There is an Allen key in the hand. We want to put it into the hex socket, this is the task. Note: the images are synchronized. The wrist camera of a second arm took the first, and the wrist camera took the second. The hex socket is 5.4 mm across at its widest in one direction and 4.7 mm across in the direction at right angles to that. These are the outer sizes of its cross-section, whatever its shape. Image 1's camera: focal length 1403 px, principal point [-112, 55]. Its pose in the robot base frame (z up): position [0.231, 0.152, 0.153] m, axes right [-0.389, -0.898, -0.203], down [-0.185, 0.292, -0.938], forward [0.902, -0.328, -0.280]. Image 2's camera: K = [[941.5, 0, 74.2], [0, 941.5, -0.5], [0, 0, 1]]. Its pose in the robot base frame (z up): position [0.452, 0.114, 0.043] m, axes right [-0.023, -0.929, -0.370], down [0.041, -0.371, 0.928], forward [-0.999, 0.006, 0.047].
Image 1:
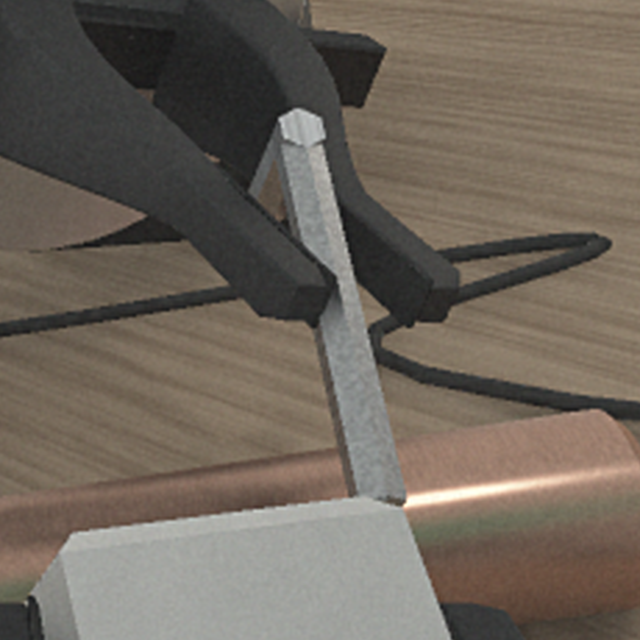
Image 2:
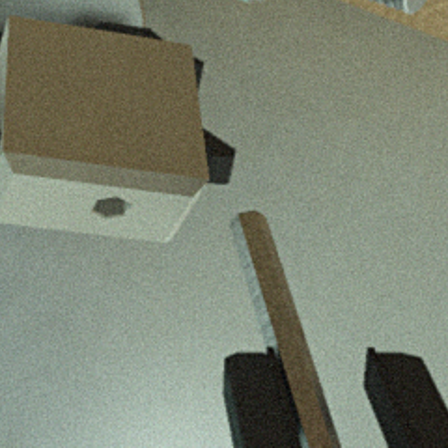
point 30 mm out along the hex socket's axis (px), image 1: [131, 233]
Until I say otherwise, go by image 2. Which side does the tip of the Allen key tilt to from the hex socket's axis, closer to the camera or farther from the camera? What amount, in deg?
3° closer
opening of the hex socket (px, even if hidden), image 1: [221, 538]
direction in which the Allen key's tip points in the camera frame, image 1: [0.02, 0.80, -0.60]
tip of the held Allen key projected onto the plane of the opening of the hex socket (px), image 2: [244, 204]
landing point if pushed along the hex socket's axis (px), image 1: [388, 532]
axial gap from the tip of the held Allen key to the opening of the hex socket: 2.2 mm
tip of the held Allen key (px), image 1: [380, 508]
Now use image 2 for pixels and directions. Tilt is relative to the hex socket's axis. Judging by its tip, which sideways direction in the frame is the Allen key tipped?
Left
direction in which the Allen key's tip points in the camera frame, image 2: [-0.15, -0.73, 0.67]
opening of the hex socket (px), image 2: [111, 208]
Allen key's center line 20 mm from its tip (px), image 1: [335, 311]
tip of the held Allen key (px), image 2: [246, 218]
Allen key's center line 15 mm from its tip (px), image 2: [279, 321]
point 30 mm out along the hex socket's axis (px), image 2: [121, 429]
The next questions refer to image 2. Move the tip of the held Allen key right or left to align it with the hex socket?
left
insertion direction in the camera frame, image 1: [0.16, 0.80, -0.57]
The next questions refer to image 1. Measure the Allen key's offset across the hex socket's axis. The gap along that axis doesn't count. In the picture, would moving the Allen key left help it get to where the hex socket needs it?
Yes
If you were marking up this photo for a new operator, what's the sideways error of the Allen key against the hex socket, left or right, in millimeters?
Right, 14.1 mm
